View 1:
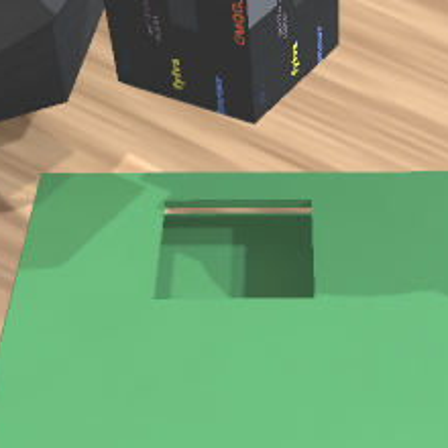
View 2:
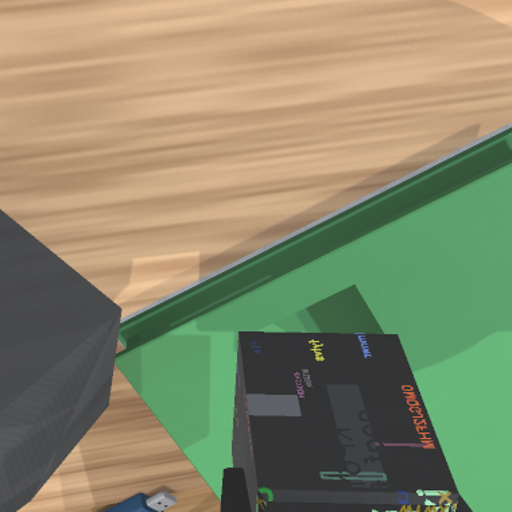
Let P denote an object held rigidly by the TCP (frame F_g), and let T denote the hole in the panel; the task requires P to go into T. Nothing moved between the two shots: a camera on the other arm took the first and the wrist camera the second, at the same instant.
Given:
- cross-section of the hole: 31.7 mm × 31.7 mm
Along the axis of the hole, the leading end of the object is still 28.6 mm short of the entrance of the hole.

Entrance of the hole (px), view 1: (235, 246)
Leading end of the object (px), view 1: (230, 68)
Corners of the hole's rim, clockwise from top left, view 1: (164, 200), (311, 199), (314, 298), (152, 299)
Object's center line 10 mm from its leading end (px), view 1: (226, 18)
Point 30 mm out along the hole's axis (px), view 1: (228, 114)
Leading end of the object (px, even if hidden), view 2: (310, 390)
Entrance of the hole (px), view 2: (323, 360)
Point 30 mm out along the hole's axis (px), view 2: (351, 453)
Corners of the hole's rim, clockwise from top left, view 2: (234, 342), (354, 284), (410, 377), (294, 429)
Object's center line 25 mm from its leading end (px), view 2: (332, 488)
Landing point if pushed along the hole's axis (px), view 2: (287, 306)
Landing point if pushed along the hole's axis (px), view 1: (236, 193)

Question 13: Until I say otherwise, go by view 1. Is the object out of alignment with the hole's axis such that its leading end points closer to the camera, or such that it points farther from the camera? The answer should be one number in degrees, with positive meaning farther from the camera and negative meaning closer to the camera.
0

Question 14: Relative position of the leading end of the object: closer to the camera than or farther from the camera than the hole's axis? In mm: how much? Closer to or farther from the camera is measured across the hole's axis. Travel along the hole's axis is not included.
Farther, 18 mm

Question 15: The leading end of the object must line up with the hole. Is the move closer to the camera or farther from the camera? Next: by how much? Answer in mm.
Closer, 18 mm

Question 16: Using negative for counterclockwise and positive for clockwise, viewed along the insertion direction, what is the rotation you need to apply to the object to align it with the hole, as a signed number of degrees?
-31°
